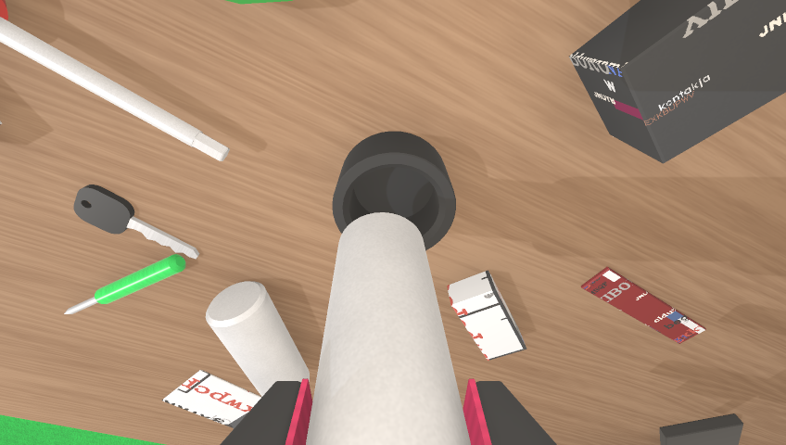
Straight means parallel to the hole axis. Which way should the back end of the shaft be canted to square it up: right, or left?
It should be canted left.

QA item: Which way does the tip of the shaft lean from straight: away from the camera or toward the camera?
The tip leans 1.9° away from the camera.

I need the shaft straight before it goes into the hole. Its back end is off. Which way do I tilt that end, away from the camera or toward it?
Away from the camera.

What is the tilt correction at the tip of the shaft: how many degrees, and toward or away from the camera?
1.9° toward the camera

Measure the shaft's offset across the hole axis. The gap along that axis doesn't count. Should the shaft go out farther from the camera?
No

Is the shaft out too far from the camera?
Yes

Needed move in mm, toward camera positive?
6 mm

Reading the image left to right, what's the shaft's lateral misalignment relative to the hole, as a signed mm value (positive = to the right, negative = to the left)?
-4 mm

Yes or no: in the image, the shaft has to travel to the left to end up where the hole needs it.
No
